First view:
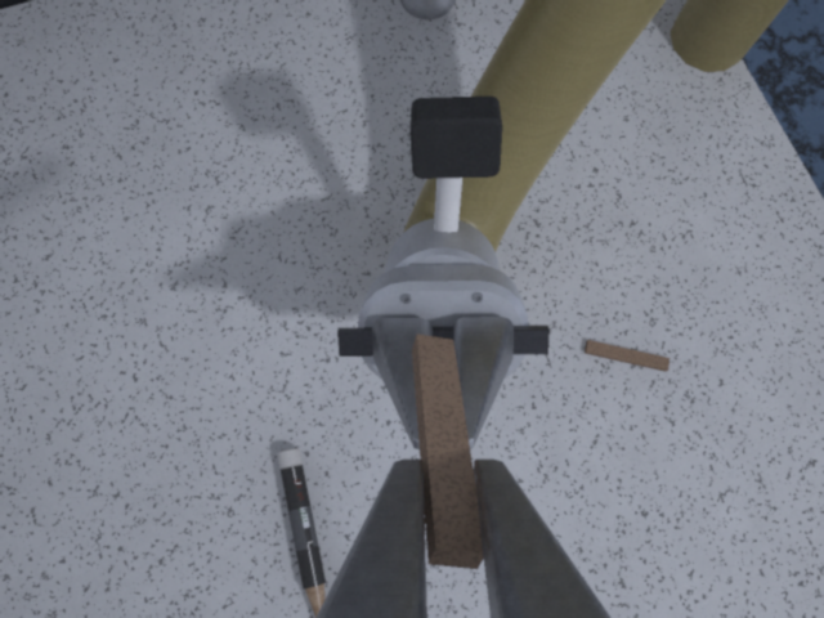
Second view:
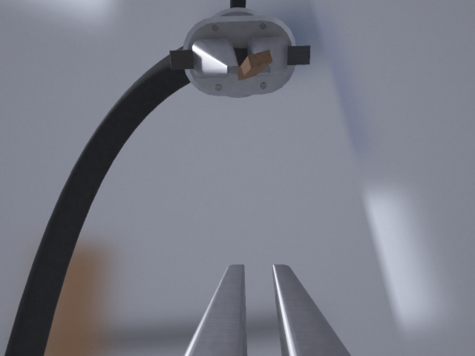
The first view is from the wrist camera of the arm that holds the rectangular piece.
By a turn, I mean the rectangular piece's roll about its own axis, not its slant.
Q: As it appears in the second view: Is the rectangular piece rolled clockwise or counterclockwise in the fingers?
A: Counterclockwise
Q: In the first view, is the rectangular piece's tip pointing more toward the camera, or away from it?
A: Away
